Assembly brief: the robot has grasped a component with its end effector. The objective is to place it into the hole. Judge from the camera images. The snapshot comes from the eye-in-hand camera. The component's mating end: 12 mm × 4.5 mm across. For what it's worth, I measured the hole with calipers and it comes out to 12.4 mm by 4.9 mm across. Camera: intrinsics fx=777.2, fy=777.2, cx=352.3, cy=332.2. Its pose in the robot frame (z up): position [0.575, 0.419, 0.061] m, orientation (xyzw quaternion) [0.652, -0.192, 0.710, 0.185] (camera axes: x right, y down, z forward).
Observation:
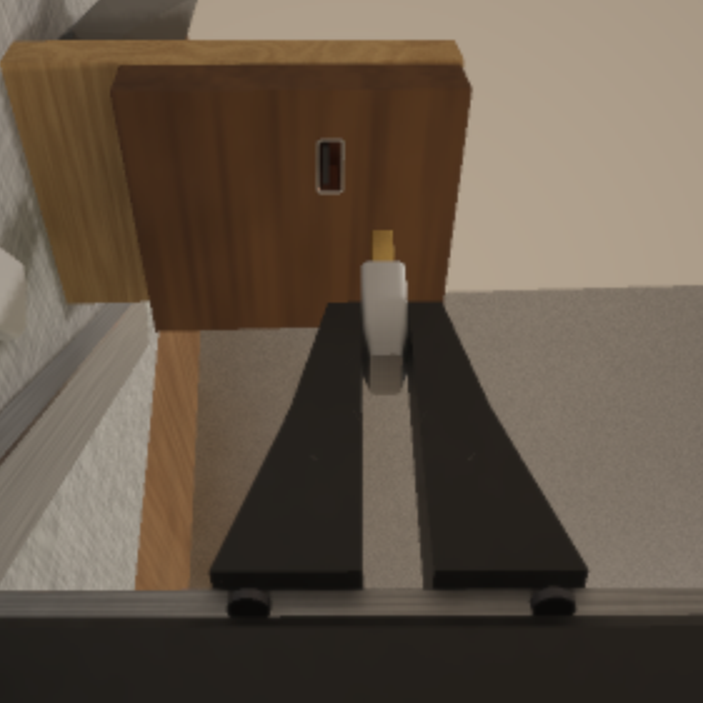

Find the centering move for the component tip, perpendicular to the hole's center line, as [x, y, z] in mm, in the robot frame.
[-1.6, 8.2, -9.6]
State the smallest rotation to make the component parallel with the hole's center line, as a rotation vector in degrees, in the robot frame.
[-1, 5, -3]
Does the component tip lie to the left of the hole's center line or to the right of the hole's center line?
right
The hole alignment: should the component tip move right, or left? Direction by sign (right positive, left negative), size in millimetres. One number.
-8
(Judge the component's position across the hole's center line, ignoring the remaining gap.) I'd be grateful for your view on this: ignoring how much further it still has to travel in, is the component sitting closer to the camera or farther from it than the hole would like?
farther
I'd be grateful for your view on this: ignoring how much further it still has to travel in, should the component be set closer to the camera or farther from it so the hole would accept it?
closer
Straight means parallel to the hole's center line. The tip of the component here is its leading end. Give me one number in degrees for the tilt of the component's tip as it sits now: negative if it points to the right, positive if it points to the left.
-5°
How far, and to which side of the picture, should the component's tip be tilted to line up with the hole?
5° to the left
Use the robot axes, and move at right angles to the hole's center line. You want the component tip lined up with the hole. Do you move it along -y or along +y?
+y
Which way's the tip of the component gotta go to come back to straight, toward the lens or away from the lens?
Away
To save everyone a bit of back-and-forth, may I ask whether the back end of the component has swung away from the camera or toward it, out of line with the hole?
Away
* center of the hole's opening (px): [330, 167]
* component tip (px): [381, 252]
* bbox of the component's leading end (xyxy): [370, 229, 392, 274]
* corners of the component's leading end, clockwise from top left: [370, 229], [392, 229], [391, 274], [370, 274]
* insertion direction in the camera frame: [-0.08, -0.66, 0.74]
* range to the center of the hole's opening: 17.7 cm
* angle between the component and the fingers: 8°
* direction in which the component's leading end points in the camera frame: [0.00, -0.70, 0.71]
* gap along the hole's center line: 21 mm
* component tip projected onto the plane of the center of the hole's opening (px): [371, 198]
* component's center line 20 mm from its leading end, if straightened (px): [392, 313]
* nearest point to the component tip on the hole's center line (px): [336, 219]
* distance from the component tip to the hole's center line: 13 mm
